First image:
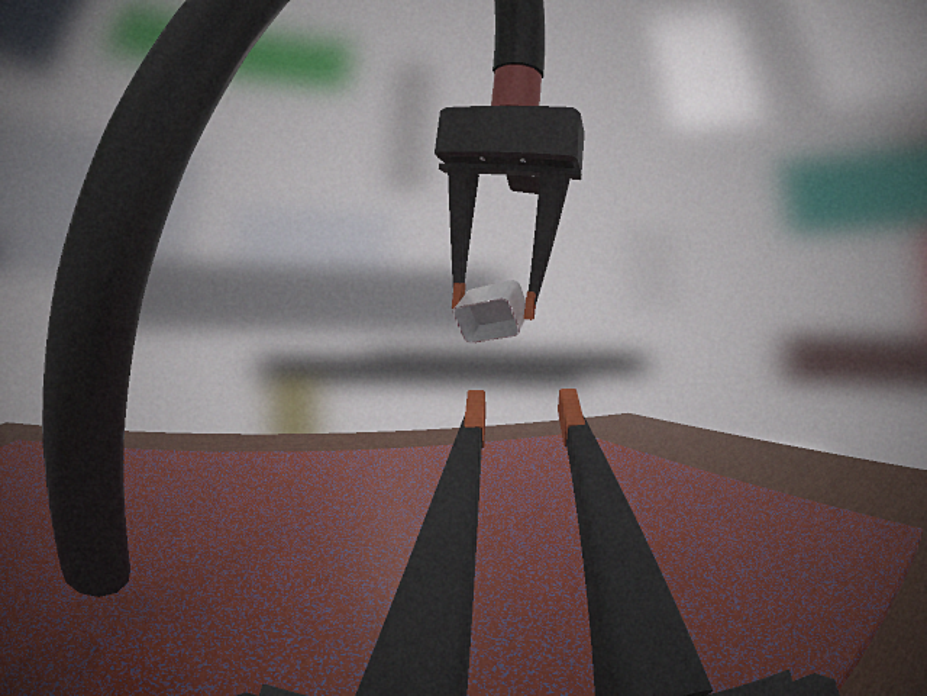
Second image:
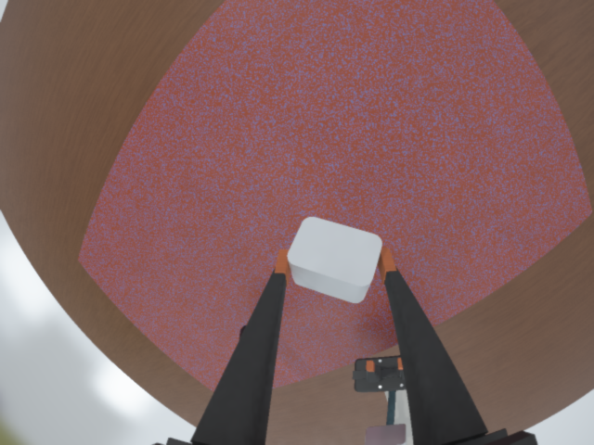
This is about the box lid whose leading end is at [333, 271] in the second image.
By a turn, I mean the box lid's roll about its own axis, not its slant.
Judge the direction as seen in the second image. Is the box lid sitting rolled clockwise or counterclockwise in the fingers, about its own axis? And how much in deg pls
20 degrees clockwise
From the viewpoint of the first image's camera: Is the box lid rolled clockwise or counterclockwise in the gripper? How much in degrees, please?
20 degrees counterclockwise
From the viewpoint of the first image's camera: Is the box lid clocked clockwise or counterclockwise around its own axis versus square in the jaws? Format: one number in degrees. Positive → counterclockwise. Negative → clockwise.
20
